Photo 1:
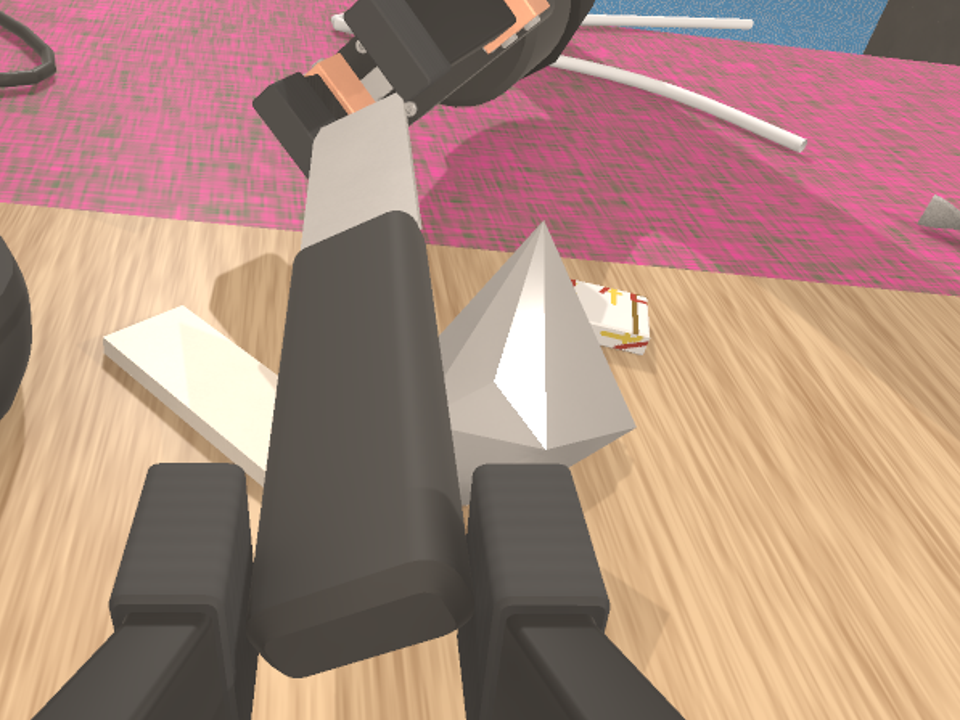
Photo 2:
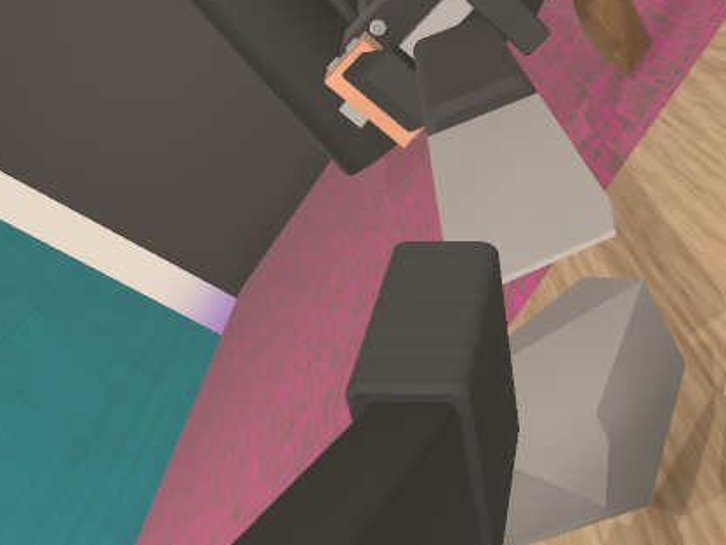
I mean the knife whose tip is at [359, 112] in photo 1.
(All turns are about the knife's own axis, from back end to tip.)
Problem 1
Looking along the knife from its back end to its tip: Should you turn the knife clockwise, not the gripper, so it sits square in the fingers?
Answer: yes
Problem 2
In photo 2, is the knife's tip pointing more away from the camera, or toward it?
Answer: toward
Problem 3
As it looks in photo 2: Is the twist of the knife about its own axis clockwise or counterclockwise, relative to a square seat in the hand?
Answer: clockwise
